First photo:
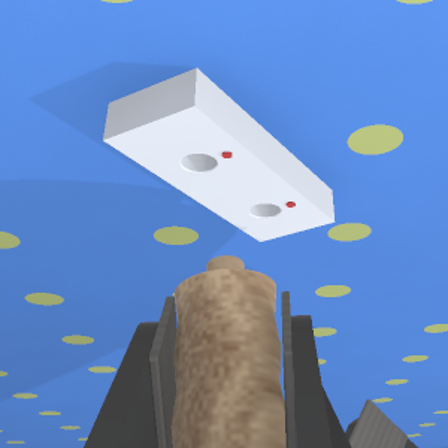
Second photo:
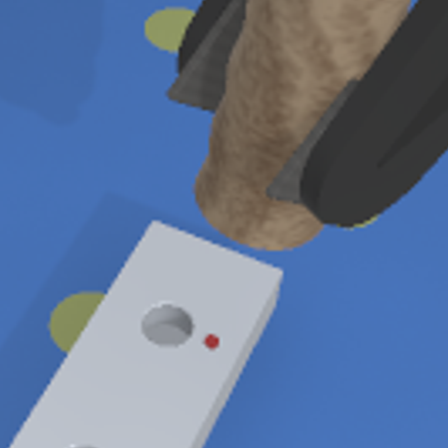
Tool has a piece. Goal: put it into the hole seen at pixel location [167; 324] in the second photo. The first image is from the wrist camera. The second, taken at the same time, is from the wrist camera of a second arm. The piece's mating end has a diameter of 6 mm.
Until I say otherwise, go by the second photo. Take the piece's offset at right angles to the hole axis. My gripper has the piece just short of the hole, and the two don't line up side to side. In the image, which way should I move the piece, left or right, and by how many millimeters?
Left, 8.8 mm

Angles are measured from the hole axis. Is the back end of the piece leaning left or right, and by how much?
Right, 6°

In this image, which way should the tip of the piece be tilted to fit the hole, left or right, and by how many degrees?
Right, 6 degrees

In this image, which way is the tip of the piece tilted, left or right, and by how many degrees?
Left, 6 degrees
